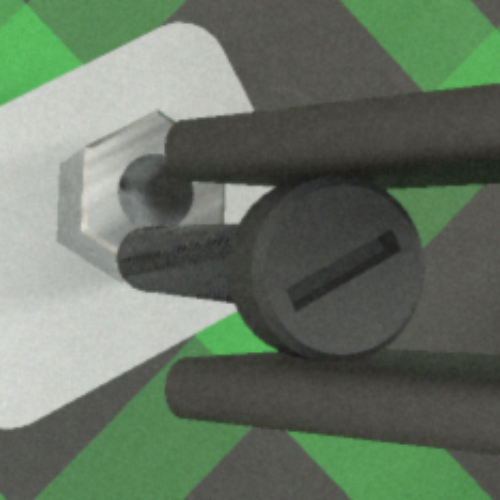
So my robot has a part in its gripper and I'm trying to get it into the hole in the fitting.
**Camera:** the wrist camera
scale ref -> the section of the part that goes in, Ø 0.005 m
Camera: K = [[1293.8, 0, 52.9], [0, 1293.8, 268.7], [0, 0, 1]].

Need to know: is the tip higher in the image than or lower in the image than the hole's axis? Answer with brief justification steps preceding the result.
Tip at (147, 258), hole at (156, 192)
Gap along the axis ≈ 2.3 mm
Pushed straight in, it lands at (139, 260)
Its miss has a component of 68.4 px down in the image
Scale that way ≈ 13.08 px/mm
Offset = 68.4 / 13.08 = 5.2 mm
Answer: lower
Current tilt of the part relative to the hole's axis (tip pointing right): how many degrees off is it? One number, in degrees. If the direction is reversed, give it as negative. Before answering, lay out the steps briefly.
Tip at (147, 258)
30 mm back along its center line: (323, 268)
If it were straight, that would be at (285, 226)
The difference has a component of 39.4 px right
At about 18.48 px/mm, that's 39.4 / 18.48 = 2.1 mm
Its tail end leans asin(2.1 / 30) = 4° that way, so its tip points left
Answer: -4
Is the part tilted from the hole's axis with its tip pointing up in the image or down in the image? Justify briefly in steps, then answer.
Tip at (147, 258)
30 mm back along its center line: (323, 268)
If it were straight, that would be at (285, 226)
The difference has a component of 42.0 px down in the image
At about 19.33 px/mm, that's 42.0 / 19.33 = 2.2 mm
Its tail end leans asin(2.2 / 30) = 4° that way, so its tip points up in the image
Answer: up
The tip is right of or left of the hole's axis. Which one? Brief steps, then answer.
Tip at (147, 258), hole at (156, 192)
Gap along the axis ≈ 2.3 mm
Pushed straight in, it lands at (139, 260)
Its miss has a component of 16.3 px left
Scale that way ≈ 12.78 px/mm
Offset = 16.3 / 12.78 = 1.3 mm
Answer: left
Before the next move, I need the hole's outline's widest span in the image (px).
78 px
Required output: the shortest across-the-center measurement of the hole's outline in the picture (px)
75 px
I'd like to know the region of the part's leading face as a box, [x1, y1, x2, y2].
[116, 226, 177, 291]
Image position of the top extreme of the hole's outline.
(155, 153)
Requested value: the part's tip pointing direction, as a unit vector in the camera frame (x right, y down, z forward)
[-0.23, -0.02, 0.97]
